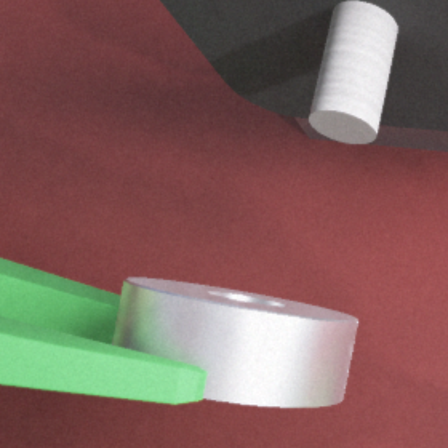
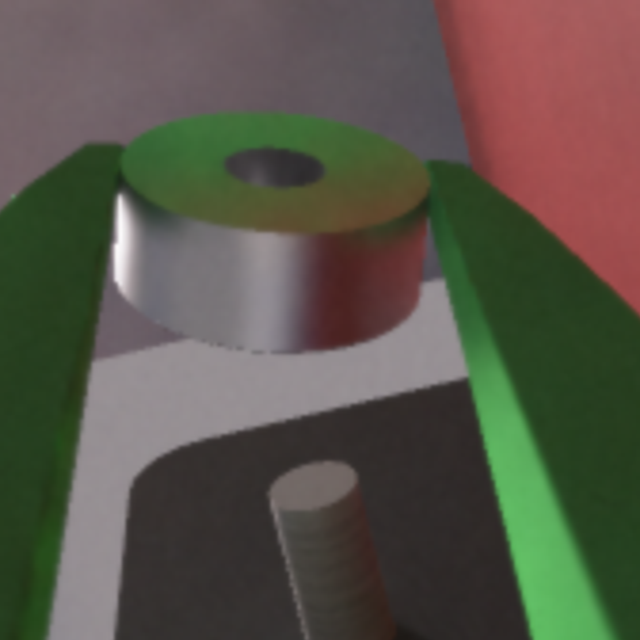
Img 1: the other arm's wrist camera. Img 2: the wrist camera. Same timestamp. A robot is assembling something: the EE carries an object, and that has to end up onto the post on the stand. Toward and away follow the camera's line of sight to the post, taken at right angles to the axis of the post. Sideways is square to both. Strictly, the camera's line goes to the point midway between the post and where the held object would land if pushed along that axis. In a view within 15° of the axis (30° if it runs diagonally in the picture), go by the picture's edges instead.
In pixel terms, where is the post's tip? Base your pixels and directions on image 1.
(343, 127)
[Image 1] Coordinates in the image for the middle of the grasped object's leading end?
(247, 299)
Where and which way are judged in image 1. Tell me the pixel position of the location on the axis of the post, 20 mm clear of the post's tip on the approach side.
(317, 247)
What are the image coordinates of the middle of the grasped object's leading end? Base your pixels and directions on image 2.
(267, 278)
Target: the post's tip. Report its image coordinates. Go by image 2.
(312, 485)
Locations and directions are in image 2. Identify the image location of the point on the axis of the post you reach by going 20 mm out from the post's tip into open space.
(272, 323)
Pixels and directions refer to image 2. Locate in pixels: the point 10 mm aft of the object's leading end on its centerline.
(273, 190)
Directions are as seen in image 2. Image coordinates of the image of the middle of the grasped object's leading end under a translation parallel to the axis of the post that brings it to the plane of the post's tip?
(330, 525)
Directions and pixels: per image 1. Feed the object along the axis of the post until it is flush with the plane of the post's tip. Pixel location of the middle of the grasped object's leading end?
(288, 126)
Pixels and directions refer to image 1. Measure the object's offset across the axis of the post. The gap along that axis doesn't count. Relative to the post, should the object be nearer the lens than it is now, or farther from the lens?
Nearer
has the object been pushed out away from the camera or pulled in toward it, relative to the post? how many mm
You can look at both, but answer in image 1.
pushed out away from the camera, 5.1 mm
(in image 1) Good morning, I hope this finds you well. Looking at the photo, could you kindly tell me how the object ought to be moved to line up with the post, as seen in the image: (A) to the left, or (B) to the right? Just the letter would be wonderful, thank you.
B
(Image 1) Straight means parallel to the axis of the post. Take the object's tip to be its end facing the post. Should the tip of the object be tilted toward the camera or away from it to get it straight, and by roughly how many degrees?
Away from the camera, 17°
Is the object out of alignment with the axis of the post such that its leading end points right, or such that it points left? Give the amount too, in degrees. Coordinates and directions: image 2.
left, 16°
